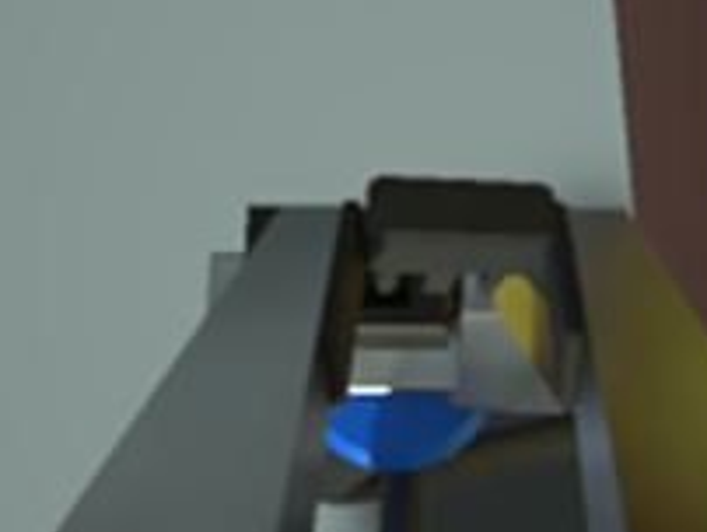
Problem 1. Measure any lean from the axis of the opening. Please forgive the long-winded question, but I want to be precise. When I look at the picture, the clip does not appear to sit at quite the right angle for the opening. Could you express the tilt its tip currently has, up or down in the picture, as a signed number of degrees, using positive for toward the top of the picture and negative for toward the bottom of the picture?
-3°

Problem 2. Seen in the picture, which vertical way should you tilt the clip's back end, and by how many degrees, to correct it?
Down, 3°

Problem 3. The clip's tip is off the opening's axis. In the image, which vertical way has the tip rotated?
Down

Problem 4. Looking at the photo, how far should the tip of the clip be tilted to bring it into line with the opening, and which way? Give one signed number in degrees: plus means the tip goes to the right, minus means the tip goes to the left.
7°

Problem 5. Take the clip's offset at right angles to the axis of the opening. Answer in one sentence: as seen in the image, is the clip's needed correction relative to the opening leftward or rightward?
Its needed correction is leftward.

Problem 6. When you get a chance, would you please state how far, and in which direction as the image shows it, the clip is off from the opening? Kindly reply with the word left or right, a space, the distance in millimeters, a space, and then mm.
right 13.0 mm
